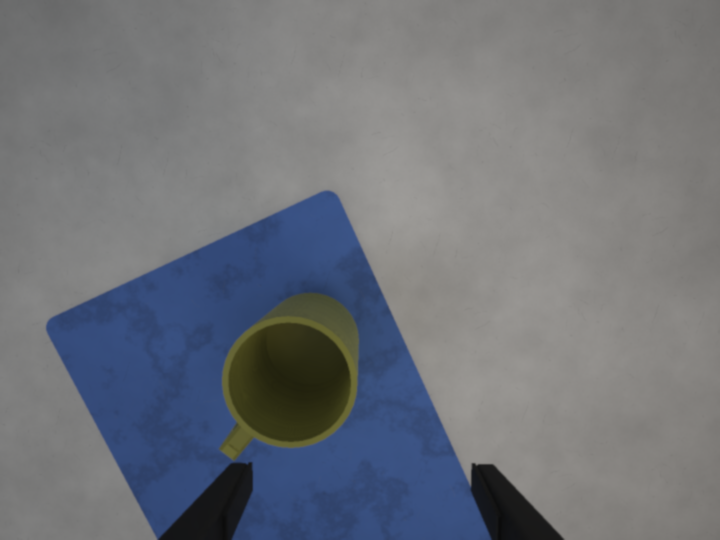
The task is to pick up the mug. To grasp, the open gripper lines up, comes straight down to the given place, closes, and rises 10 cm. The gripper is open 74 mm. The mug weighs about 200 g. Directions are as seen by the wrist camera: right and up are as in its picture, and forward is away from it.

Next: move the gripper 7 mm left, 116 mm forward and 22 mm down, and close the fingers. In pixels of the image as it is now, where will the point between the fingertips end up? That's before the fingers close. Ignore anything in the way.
(349, 414)

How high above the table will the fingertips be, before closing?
55 mm

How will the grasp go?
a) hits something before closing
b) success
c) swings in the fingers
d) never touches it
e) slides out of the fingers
a

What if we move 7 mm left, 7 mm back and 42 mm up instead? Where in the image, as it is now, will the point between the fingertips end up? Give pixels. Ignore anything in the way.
(341, 356)

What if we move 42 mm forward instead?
(361, 426)
